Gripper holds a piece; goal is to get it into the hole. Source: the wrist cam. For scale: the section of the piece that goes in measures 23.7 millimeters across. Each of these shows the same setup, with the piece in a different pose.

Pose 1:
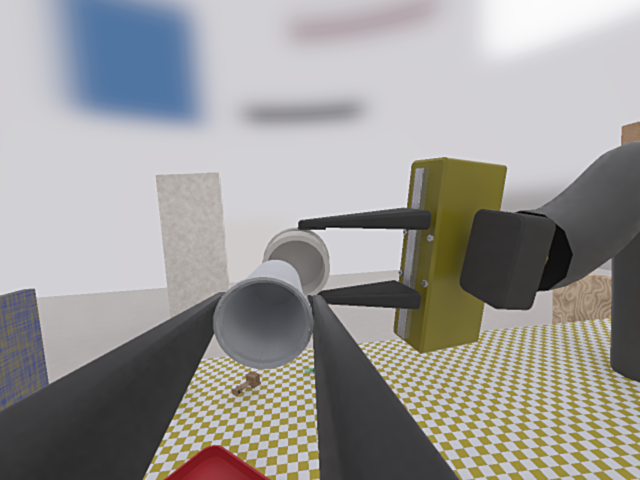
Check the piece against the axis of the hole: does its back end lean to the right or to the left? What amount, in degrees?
0°

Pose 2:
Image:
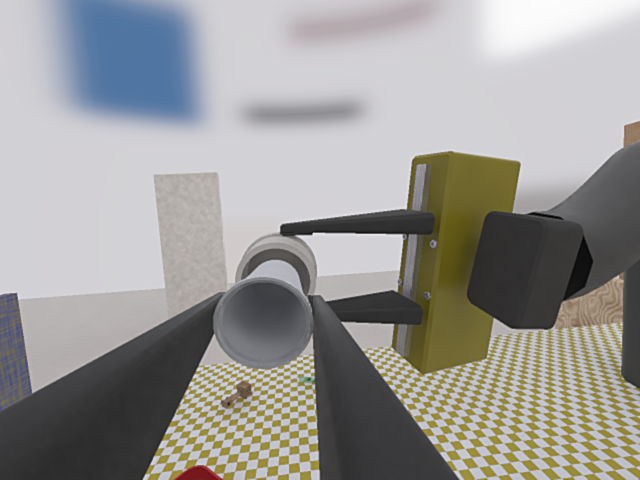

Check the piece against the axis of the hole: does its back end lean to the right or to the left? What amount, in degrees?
0°

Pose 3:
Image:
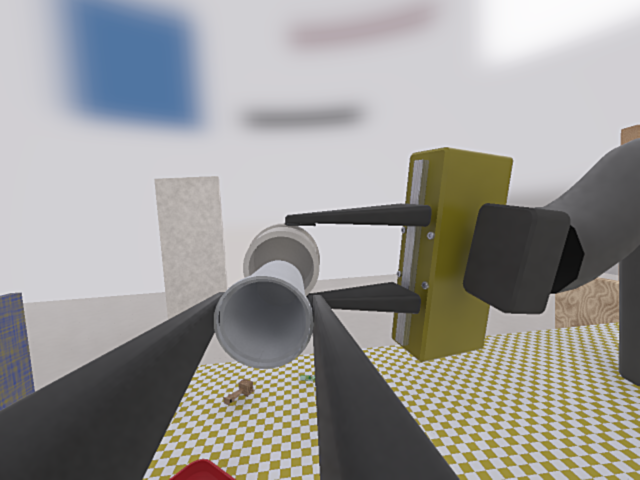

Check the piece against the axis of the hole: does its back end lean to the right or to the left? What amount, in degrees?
2° left
